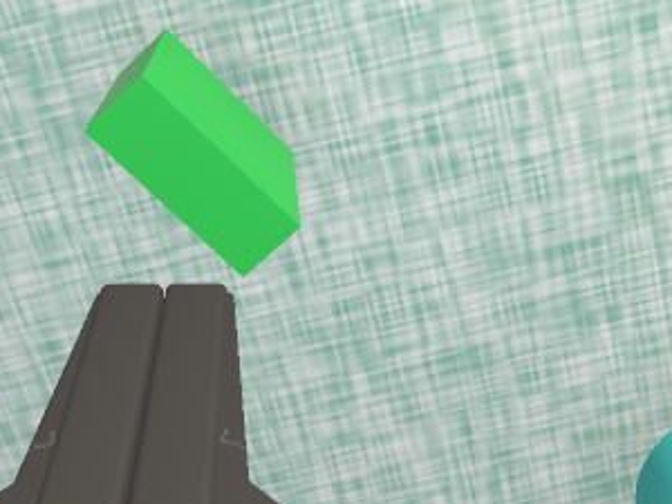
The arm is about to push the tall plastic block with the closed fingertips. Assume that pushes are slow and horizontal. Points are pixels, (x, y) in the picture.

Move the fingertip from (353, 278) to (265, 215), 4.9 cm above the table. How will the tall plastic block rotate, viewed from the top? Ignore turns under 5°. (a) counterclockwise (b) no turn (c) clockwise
b

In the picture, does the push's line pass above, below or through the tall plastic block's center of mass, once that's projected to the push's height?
Through it
